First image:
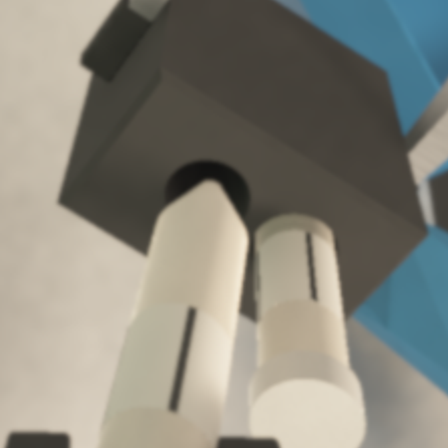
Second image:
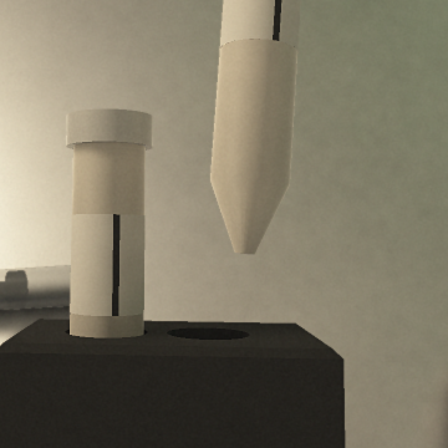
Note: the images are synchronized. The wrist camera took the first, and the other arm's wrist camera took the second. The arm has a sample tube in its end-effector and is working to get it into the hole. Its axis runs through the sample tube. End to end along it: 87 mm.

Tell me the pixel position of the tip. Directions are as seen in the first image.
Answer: (210,190)
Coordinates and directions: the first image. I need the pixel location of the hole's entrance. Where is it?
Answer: (207,196)
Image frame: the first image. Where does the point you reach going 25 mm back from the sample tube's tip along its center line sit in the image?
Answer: (193,273)
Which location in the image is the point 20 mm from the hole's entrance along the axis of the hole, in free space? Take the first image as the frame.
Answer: (204,255)
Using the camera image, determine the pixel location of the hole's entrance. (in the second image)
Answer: (208,333)
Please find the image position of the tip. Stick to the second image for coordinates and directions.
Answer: (244,253)
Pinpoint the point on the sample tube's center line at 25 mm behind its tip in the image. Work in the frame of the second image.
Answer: (252,134)
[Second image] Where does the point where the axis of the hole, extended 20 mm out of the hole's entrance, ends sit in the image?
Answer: (208,242)
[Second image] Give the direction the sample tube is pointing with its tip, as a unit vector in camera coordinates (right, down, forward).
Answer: [-0.09, 0.99, -0.13]
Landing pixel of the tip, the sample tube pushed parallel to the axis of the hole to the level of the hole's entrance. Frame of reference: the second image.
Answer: (245,342)
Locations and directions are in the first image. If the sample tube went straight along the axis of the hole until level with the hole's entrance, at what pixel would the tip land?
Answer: (212,140)
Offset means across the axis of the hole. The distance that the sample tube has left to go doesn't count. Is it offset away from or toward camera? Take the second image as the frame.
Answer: Toward
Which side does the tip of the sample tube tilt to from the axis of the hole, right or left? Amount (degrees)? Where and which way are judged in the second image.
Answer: 4° left
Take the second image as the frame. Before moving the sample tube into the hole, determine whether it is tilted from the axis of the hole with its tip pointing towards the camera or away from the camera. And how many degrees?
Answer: 3° towards
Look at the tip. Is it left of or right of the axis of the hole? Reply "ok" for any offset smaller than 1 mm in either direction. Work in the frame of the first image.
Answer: ok
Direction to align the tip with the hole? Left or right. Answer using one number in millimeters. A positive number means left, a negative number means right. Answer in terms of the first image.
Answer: 0.6
